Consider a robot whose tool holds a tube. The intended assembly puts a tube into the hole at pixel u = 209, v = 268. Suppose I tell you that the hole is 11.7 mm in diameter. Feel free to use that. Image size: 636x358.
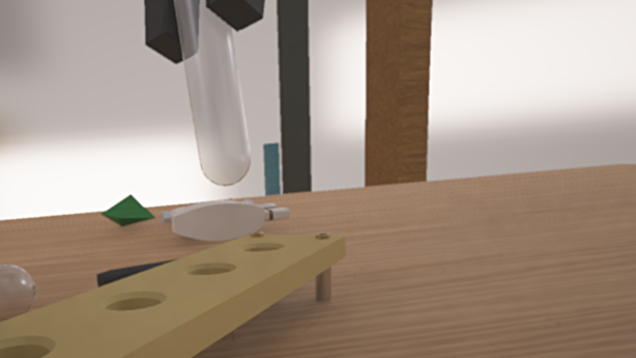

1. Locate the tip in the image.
(229, 185)

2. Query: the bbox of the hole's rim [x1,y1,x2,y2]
[186, 263, 232, 273]

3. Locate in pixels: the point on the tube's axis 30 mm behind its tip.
(205, 30)

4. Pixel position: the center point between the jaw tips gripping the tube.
(201, 31)

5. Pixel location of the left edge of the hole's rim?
(186, 270)

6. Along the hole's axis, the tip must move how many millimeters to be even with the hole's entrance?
21.8 mm

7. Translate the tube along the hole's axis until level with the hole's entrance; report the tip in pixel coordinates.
(234, 292)

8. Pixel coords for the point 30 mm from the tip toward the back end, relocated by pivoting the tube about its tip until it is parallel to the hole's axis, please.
(219, 18)

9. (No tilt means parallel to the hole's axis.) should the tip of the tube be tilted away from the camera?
yes

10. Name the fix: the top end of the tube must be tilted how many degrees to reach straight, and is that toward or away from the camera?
10 degrees toward the camera

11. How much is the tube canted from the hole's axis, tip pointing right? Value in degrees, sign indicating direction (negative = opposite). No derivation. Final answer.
5

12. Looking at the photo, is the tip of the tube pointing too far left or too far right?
It's pointing too far right.

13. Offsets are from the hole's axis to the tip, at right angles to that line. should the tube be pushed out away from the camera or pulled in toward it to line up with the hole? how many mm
pushed out away from the camera, 24.1 mm

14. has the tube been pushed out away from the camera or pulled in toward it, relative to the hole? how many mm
pulled in toward the camera, 24.1 mm

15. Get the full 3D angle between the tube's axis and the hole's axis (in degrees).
12 degrees
